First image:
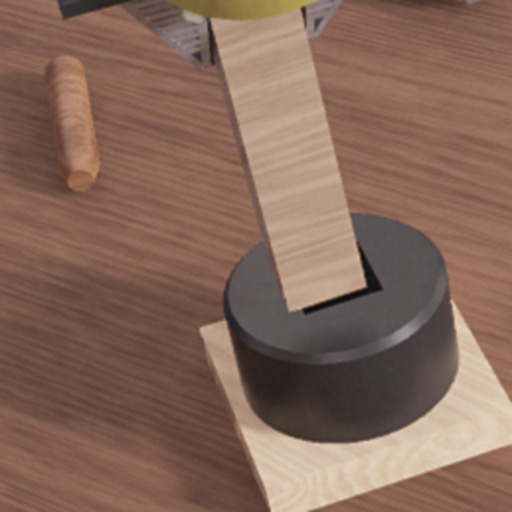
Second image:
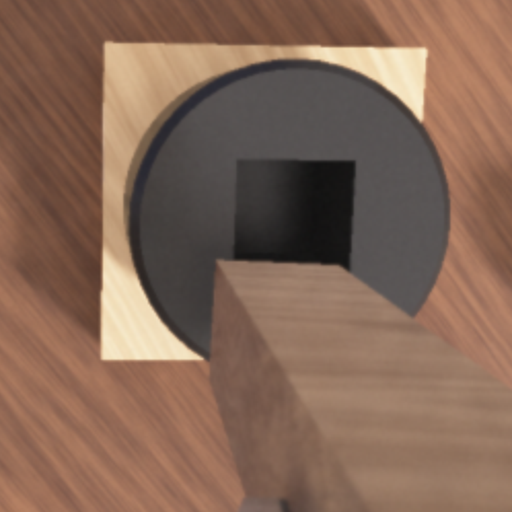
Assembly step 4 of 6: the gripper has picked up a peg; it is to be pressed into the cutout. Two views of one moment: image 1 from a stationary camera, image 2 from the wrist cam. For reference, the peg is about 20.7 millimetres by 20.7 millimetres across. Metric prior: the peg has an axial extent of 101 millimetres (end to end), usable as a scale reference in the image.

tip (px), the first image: (317, 277)
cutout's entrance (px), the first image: (332, 277)
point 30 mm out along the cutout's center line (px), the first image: (314, 191)
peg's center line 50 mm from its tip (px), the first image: (279, 126)
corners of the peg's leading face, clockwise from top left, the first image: (273, 266), (342, 243), (363, 287), (291, 311)
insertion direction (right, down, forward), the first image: [0.17, 0.76, 0.63]
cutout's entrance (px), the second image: (294, 219)
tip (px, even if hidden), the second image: (272, 322)
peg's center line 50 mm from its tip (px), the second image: (344, 424)
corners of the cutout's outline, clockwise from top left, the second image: (236, 159), (356, 160), (349, 278), (232, 278)
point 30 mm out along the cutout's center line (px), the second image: (338, 243)
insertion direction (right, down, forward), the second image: [-0.05, -0.16, 0.99]
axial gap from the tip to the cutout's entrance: 15 mm
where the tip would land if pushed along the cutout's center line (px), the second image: (256, 302)
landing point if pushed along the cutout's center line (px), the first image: (326, 320)
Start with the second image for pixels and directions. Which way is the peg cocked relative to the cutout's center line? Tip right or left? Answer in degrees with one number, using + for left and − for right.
-2
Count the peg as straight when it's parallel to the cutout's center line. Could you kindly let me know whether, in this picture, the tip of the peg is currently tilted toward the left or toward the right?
The tip is tilted toward the right.
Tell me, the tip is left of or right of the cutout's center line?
left
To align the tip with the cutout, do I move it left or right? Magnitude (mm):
right, 7 mm
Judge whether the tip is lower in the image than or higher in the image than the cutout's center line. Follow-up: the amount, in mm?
lower, 16 mm
